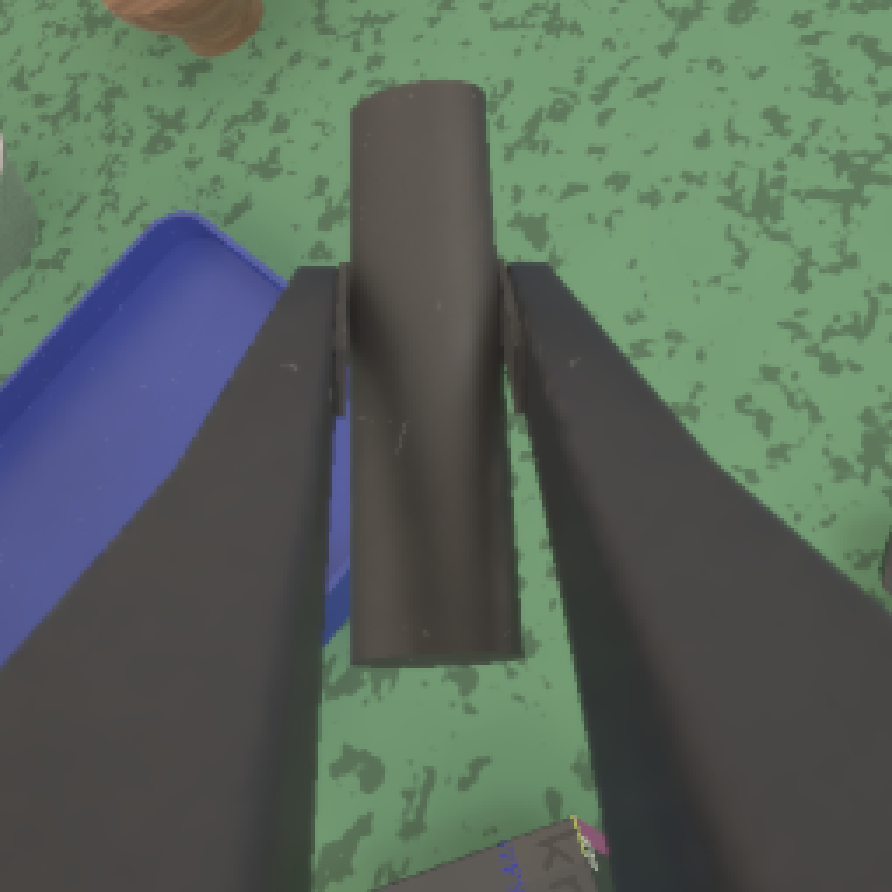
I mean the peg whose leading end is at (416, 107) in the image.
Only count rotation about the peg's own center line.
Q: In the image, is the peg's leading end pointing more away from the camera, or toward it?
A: away

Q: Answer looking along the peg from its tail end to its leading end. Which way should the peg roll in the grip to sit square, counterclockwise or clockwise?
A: clockwise

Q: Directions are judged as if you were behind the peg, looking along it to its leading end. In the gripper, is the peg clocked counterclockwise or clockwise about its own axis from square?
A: counterclockwise
